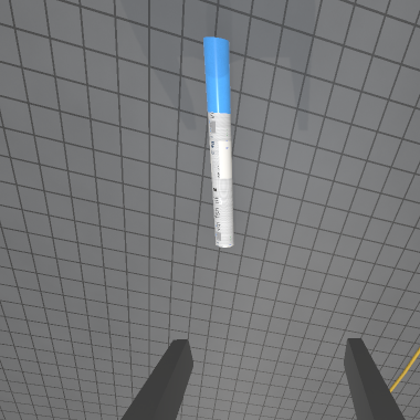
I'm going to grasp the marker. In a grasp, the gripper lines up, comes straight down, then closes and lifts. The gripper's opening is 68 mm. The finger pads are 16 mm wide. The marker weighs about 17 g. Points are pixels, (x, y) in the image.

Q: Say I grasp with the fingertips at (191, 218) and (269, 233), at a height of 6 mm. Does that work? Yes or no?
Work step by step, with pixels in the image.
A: Way in: clear.
The fingers overlap it by 10 mm from their tips.
Width at the pads: 18 mm
Once gripped, the pads press on it head-on.
Weight: about 17 g
Center of mass: (221, 158), 54 mm horizontally from the middle of where it's gripped
The pads can hold that.
Answer: Yes
